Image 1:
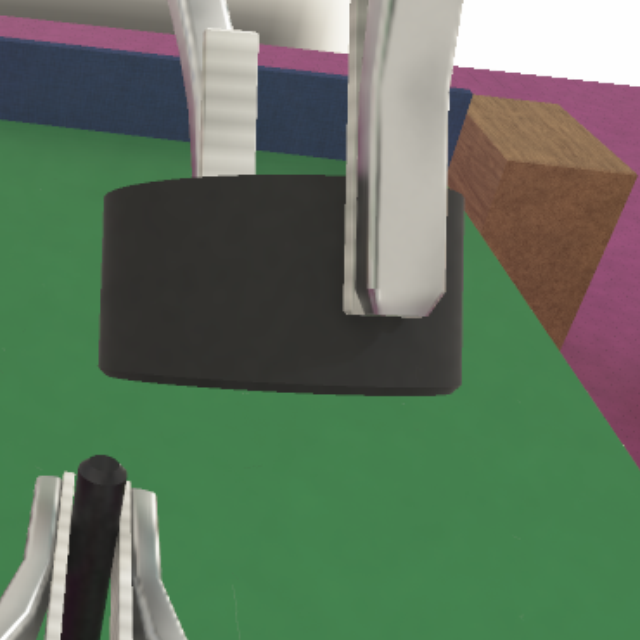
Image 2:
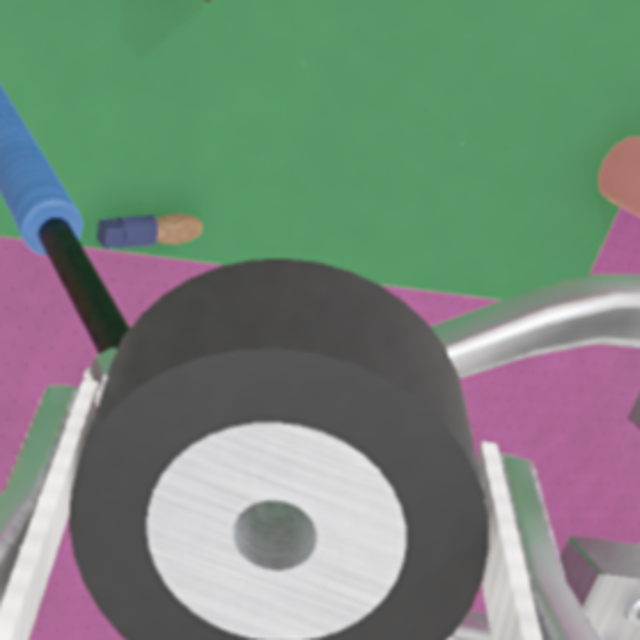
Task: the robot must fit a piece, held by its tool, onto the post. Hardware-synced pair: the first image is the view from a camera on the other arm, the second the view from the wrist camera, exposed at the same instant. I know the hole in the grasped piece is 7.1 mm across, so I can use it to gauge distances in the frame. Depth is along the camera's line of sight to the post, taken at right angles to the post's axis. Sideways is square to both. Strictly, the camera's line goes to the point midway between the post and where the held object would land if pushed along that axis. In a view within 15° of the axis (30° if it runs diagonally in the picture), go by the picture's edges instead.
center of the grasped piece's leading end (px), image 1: (270, 382)
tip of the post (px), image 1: (104, 463)
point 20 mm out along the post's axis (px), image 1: (130, 291)
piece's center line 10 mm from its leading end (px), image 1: (273, 283)
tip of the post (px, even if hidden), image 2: (191, 479)
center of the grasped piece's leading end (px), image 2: (282, 419)
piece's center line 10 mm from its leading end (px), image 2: (278, 478)
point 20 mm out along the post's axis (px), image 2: (259, 603)
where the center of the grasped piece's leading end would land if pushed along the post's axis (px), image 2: (237, 356)
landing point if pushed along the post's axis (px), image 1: (248, 483)
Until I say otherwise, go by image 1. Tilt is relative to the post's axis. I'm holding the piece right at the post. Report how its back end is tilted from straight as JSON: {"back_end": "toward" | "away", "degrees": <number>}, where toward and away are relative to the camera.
{"back_end": "away", "degrees": 23.2}
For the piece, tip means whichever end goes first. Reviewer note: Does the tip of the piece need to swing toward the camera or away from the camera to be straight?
The tip needs to swing 23.2° away from the camera.
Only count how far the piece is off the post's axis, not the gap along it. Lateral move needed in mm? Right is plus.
-15.2 mm
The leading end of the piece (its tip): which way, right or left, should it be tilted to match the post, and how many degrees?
Left, 8.9°
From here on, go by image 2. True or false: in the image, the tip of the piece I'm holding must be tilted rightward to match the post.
False
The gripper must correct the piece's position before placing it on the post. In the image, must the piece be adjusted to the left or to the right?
To the left
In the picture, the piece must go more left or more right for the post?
More left
